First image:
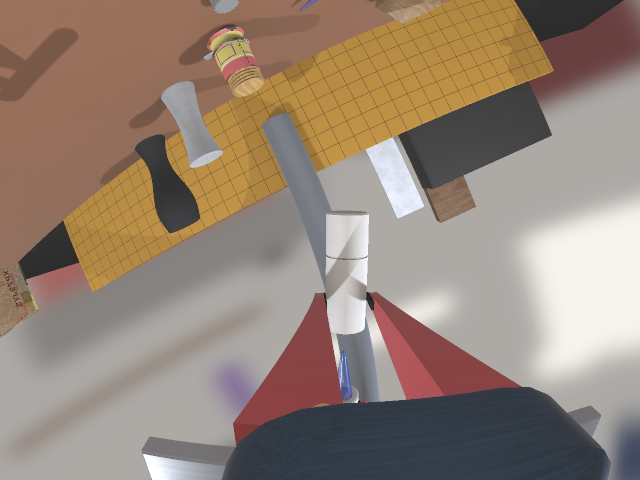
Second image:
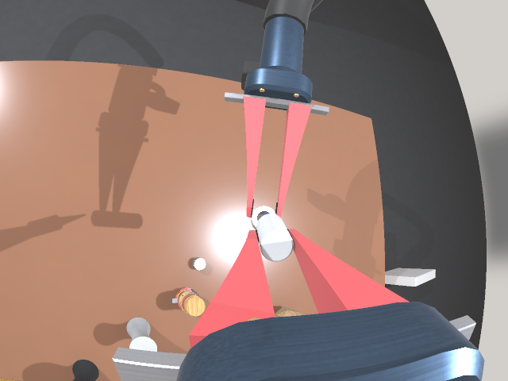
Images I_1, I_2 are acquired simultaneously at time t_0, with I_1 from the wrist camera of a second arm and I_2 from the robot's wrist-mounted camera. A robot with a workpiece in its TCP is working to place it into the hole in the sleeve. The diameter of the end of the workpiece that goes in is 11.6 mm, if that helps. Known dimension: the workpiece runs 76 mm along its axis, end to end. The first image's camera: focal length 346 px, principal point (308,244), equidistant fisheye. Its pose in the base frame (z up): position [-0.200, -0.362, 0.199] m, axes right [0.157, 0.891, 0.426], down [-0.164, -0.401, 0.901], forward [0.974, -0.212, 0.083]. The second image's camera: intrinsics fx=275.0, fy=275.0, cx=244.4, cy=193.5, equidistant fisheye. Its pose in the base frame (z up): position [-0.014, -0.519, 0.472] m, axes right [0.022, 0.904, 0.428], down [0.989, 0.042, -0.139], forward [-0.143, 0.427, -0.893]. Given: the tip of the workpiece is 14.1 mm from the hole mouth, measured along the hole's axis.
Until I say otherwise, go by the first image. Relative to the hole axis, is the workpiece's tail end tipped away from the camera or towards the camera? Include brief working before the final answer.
Tip at (343,352)
30 mm back along its center line: (343,386)
If it were straight, that would be at (341,397)
The difference has a component of 8.8 px away from the camera
At about 0.92 px/mm, that's 8.8 / 0.92 = 9.6 mm
Its tail end leans asin(9.6 / 30) = 19° that way, so its tip points towards the camera
So: away
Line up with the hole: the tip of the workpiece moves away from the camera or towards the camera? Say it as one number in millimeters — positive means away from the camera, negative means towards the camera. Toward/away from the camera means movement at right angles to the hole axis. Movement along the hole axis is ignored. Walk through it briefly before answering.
Tip at (343,352), hole at (344,326)
Gap along the axis ≈ 14.1 mm
Pushed straight in, it lands at (344,328)
Its miss has a component of 2.5 px towards the camera
Scale that way ≈ 0.73 px/mm
Offset = 2.5 / 0.73 = 3.4 mm
So: 3.4
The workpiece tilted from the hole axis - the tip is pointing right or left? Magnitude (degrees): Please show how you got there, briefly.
Tip at (343,352)
30 mm back along its center line: (343,386)
If it were straight, that would be at (341,397)
The difference has a component of 1.4 px right
At about 1.7 px/mm, that's 1.4 / 1.7 = 0.8 mm
Its tail end leans asin(0.8 / 30) = 2° that way, so its tip points left
So: 2° left
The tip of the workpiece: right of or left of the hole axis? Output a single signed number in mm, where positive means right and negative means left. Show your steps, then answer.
Tip at (343,352), hole at (344,326)
Gap along the axis ≈ 14.1 mm
Pushed straight in, it lands at (344,328)
Its miss has a component of 0.5 px left
Scale that way ≈ 1.87 px/mm
Offset = 0.5 / 1.87 = 0.3 mm
So: -0.3
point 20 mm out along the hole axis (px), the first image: (343,358)
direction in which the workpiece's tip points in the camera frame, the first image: [-0.06, -0.88, -0.47]
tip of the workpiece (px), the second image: (265,213)
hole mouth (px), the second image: (264,218)
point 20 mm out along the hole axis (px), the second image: (265,216)
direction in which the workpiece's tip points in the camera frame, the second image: [-0.02, -0.18, 0.98]
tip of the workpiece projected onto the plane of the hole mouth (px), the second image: (264,214)
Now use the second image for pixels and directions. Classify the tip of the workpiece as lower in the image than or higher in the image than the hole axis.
higher
